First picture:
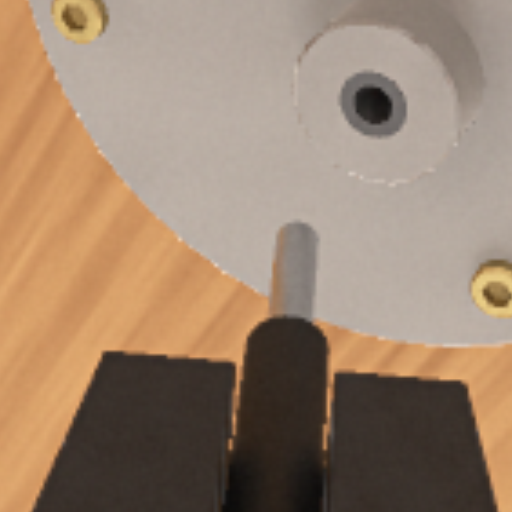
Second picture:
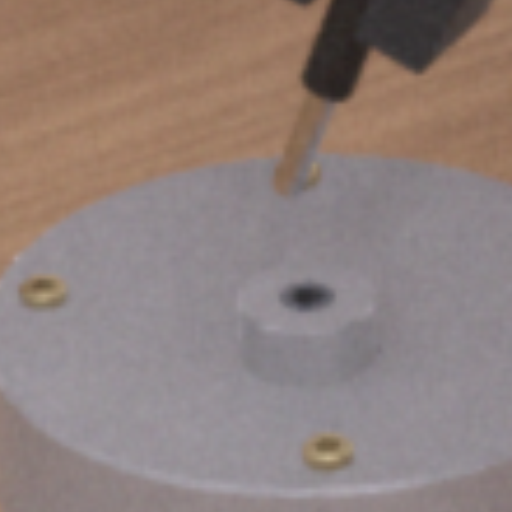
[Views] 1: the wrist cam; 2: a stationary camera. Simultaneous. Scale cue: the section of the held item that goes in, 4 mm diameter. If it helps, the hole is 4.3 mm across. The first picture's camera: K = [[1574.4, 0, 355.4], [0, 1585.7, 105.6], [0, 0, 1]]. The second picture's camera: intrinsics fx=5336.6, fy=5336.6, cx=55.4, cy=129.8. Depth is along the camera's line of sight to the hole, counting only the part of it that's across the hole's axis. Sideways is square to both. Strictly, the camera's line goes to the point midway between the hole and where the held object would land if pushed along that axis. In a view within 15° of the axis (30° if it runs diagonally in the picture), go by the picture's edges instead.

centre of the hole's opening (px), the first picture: [373, 104]
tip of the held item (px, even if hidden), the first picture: [297, 236]
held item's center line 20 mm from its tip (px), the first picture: [285, 365]
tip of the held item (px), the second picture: [284, 190]
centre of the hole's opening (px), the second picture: [306, 296]
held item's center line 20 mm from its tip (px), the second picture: [332, 71]
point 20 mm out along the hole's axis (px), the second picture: [302, 163]
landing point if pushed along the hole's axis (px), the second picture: [289, 315]
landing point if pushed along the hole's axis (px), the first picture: [370, 150]
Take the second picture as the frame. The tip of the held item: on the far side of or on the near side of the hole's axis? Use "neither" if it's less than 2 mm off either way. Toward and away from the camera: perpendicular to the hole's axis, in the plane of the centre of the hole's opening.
near side
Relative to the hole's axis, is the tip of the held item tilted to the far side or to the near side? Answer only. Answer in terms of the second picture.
far side
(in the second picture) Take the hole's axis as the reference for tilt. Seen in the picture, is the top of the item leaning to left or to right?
right
